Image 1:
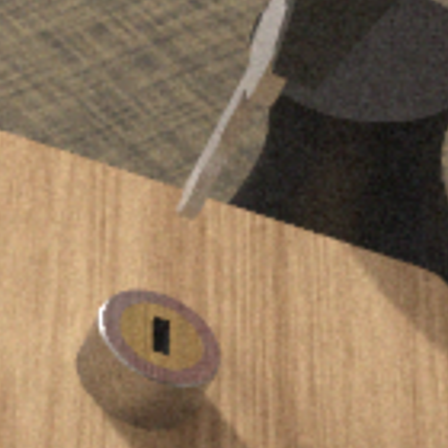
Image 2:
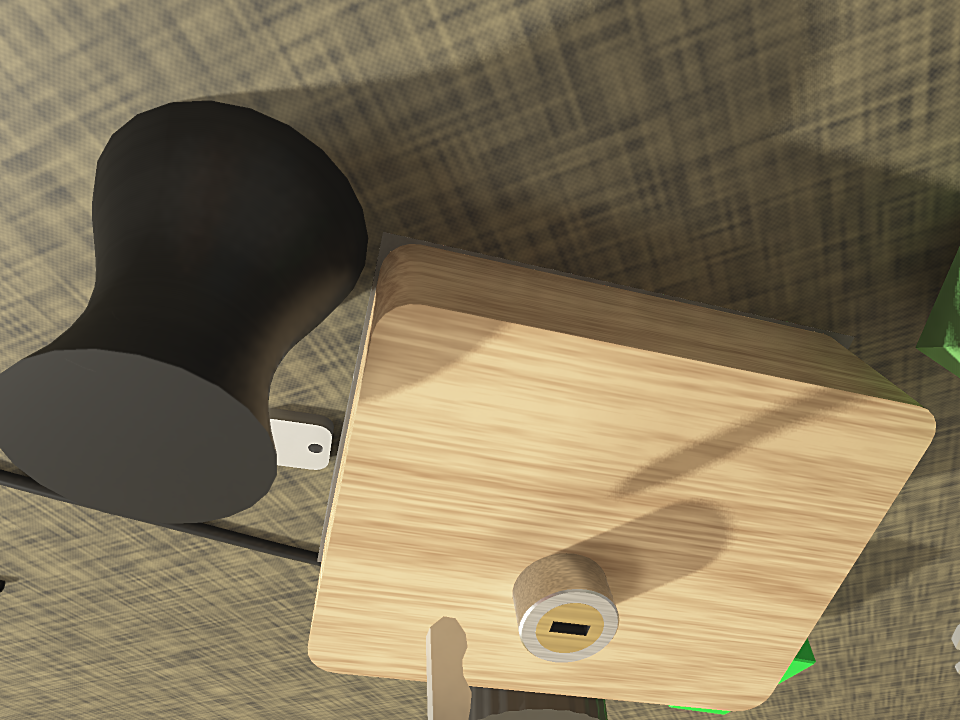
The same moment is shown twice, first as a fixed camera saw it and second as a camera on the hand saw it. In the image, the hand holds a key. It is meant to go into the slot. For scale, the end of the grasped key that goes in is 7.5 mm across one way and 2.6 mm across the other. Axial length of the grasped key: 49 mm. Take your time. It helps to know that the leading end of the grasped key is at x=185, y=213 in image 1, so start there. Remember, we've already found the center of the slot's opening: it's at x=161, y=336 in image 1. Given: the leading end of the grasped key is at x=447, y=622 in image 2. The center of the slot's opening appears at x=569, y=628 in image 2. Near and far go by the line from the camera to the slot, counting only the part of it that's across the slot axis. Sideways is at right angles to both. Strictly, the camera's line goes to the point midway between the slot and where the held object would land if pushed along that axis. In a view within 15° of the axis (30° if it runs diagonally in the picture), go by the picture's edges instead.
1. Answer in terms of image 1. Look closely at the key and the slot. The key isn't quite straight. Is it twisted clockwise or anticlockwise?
clockwise
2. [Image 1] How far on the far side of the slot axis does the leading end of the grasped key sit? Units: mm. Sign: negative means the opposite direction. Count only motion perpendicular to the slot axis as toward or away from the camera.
+24.7
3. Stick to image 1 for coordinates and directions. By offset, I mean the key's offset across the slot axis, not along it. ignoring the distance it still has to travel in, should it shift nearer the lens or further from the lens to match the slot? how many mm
nearer the lens, 24.7 mm
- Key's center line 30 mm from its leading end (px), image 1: x=259, y=74
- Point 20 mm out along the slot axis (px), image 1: x=211, y=243
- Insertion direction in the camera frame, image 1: [-0.32, 0.76, 0.57]
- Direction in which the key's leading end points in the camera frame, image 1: [-0.32, 0.76, 0.57]
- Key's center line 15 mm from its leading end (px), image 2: x=451, y=695
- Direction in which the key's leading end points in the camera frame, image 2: [-0.09, -0.45, 0.89]
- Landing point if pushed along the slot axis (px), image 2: x=446, y=606
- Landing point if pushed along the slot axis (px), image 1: x=175, y=230
